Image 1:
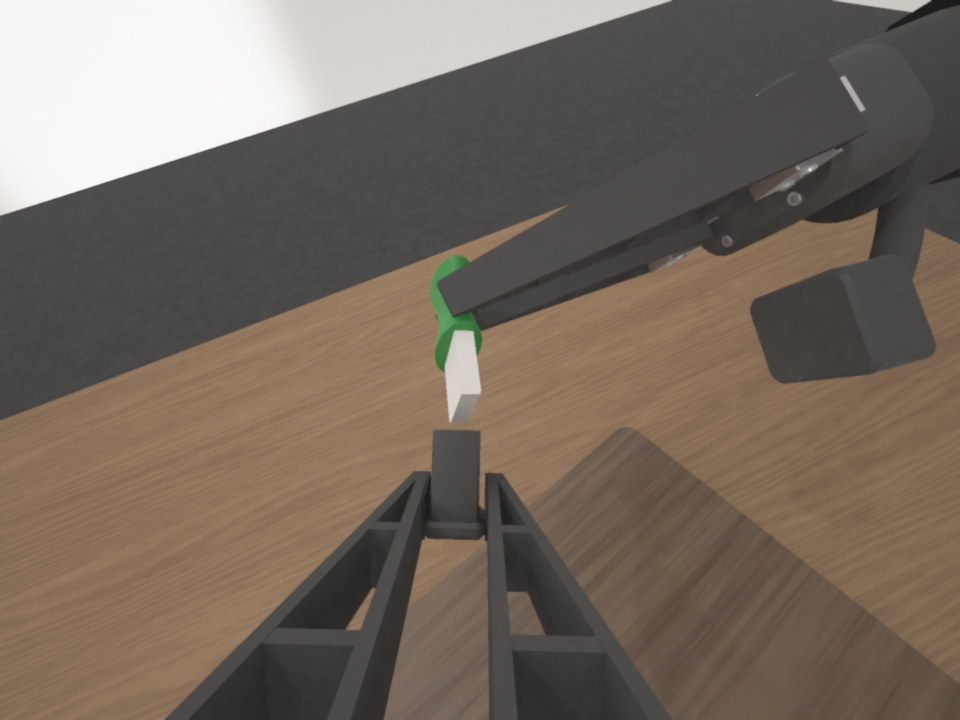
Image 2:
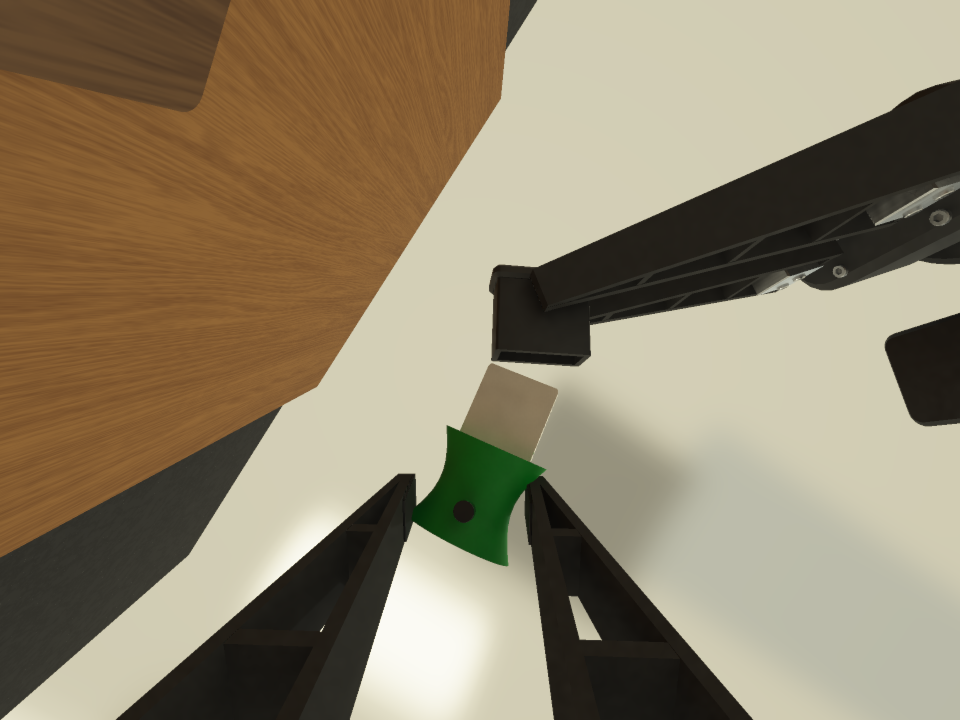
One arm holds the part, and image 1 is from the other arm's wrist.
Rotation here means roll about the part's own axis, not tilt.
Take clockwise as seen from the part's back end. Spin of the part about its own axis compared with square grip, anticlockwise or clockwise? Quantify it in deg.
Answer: Anticlockwise, 8°
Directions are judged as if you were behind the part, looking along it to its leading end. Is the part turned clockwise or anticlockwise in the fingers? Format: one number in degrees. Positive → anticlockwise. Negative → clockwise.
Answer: 8
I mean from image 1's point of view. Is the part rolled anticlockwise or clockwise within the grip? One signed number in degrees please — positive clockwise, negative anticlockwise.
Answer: 8
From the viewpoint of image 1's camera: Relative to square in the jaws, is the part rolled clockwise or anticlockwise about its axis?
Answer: Clockwise
